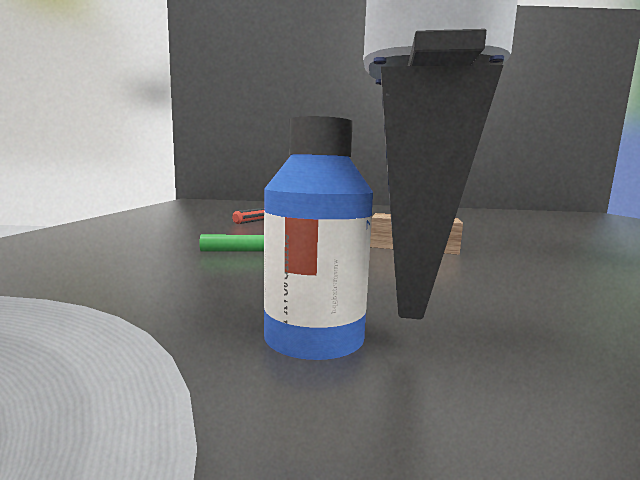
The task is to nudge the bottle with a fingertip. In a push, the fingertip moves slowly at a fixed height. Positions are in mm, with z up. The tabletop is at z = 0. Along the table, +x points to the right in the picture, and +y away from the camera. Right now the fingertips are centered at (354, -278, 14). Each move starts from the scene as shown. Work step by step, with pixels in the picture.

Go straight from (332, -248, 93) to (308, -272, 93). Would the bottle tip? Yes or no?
Center of mass: (317, 249)
Path: (364, 146) to (318, 141)
The push is 93 mm up, and the edge of the base is 25 mm past the center of mass.
Tipping takes table friction over about 0.3, and most tables have more.
Answer: Yes

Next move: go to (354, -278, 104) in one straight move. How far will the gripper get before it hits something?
Path of the gripper's tip: (409, 316) to (427, 118)
Height above the table: 14 mm to 104 mm
Nothing is in the way.
Answer: All the way
